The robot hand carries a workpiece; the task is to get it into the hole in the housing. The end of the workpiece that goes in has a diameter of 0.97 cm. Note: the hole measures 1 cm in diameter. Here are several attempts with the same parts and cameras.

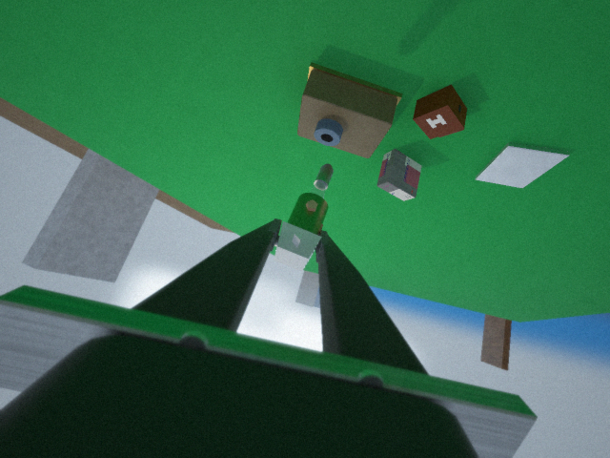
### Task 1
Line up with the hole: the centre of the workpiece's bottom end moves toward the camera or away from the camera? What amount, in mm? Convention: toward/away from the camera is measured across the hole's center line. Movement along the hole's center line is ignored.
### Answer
9.2 mm away
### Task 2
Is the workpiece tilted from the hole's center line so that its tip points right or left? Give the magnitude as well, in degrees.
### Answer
5 degrees right
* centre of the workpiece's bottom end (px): (328, 166)
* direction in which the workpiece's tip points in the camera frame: [0.31, -0.78, 0.54]

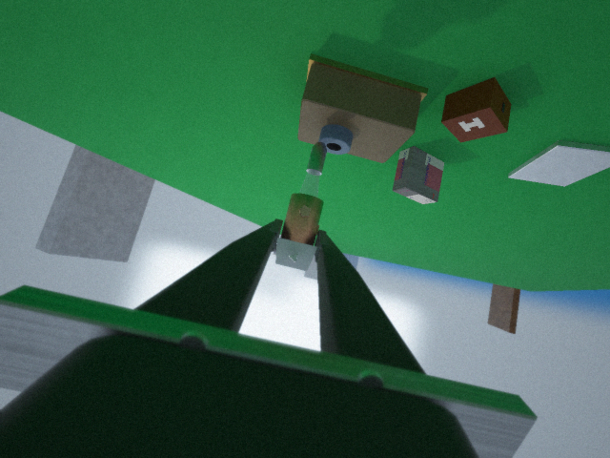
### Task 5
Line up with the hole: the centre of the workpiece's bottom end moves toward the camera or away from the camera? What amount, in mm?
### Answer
3.5 mm away
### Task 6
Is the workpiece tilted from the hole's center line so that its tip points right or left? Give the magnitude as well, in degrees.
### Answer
0 degrees
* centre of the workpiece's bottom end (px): (320, 144)
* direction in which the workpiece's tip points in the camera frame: [0.23, -0.96, 0.14]

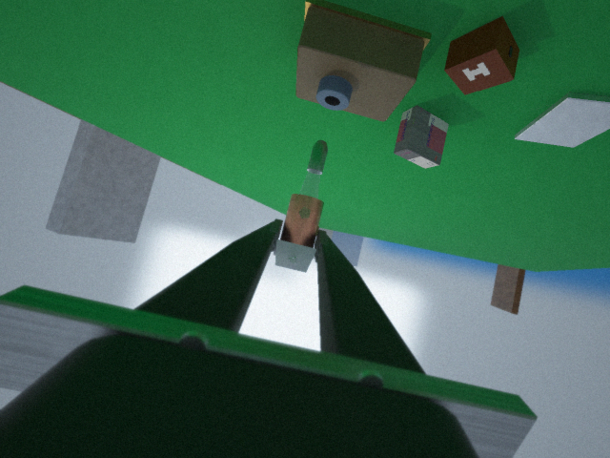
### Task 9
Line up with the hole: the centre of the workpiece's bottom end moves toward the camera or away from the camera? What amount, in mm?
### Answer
0.0 mm
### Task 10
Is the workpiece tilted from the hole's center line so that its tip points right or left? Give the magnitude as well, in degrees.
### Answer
0 degrees
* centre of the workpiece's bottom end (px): (322, 142)
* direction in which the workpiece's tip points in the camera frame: [0.24, -0.97, 0.08]

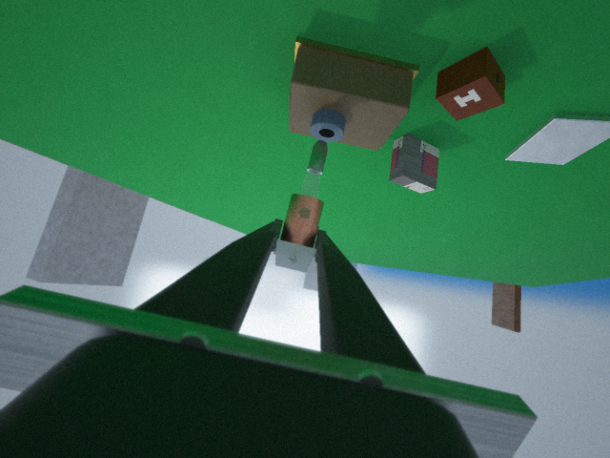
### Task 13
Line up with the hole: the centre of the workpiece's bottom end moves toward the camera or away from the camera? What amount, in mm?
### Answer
0.2 mm away
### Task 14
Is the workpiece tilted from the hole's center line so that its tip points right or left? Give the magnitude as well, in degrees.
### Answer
4 degrees right
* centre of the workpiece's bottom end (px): (322, 142)
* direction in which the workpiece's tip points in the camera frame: [0.24, -0.97, 0.08]

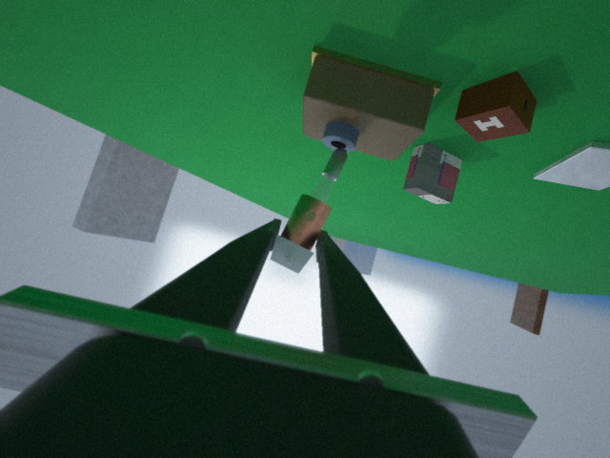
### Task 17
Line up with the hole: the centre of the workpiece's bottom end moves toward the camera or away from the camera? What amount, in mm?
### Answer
1.0 mm toward
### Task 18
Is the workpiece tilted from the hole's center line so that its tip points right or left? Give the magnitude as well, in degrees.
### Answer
11 degrees right
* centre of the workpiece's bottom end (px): (342, 150)
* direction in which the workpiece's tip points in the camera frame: [0.45, -0.89, 0.08]

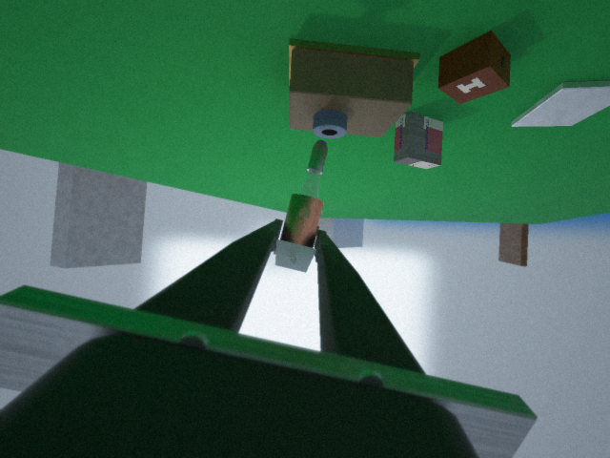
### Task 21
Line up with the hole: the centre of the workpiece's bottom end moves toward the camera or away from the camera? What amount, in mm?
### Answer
1.5 mm away
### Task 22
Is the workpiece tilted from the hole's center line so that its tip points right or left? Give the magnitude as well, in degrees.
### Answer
10 degrees right
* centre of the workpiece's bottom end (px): (322, 142)
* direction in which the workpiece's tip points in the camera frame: [0.24, -0.97, 0.08]

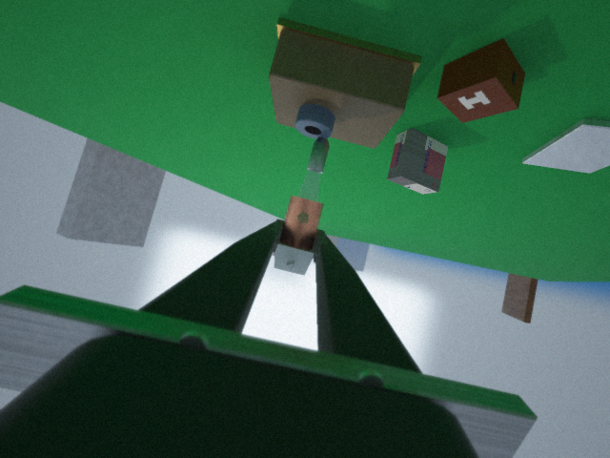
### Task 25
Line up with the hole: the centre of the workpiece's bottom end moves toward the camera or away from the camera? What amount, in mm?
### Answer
5.6 mm toward
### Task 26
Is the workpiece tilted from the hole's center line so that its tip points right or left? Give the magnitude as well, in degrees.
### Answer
0 degrees
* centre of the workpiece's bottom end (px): (323, 138)
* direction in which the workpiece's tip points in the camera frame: [0.25, -0.97, -0.08]

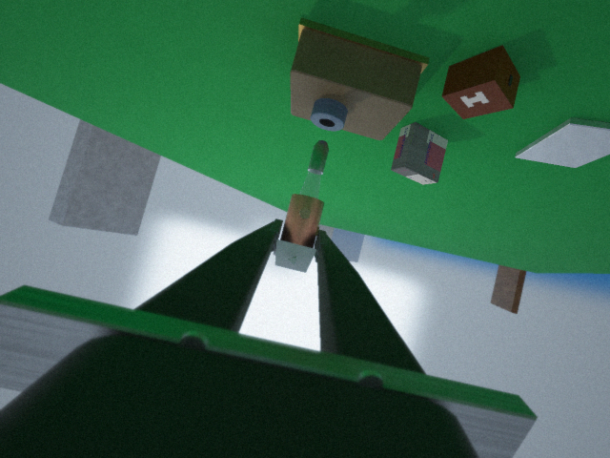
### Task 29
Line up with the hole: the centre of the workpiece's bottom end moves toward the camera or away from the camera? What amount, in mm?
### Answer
2.1 mm toward
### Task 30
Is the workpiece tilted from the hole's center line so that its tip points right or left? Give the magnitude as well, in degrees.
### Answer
0 degrees
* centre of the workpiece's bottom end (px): (322, 142)
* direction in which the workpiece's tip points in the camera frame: [0.25, -0.97, 0.07]
